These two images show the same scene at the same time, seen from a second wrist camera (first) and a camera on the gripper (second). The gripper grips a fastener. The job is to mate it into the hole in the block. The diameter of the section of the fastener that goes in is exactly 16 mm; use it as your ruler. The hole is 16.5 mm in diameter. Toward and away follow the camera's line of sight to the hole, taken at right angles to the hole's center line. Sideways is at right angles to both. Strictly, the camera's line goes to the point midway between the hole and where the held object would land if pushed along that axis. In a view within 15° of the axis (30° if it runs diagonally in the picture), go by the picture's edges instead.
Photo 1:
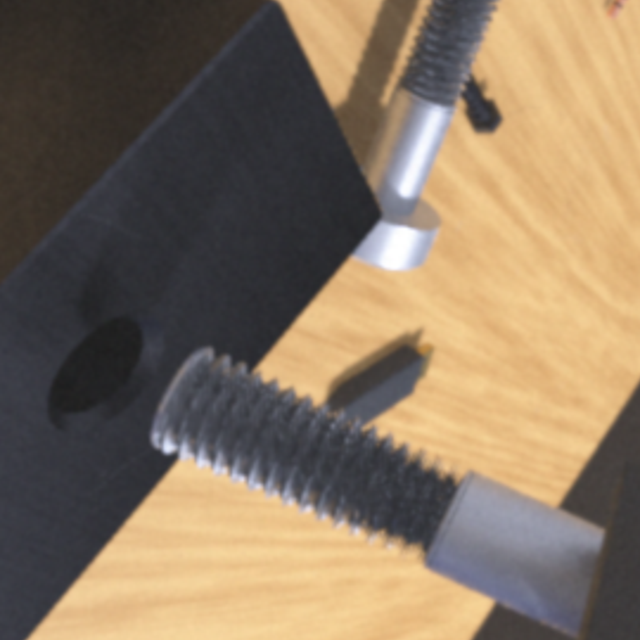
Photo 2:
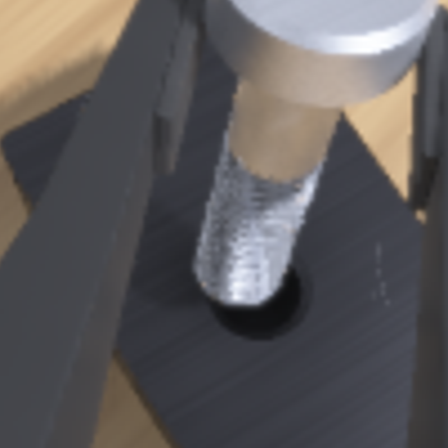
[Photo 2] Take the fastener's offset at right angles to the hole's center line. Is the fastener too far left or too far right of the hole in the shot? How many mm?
Left, 4.8 mm
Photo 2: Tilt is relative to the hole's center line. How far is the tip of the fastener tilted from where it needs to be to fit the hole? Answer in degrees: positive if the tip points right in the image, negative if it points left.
-5°
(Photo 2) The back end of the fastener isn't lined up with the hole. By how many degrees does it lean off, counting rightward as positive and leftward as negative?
+5°
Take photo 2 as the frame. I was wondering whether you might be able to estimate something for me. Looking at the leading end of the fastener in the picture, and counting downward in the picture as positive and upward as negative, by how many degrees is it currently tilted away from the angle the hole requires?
+18°
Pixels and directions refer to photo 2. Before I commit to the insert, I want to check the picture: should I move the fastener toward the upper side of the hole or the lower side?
Move it toward the lower side in the picture.
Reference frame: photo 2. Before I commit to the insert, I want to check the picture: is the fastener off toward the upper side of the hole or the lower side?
It's off toward the upper side in the picture.
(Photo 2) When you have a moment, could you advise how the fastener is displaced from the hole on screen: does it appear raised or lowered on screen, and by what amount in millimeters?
Raised, 0.8 mm
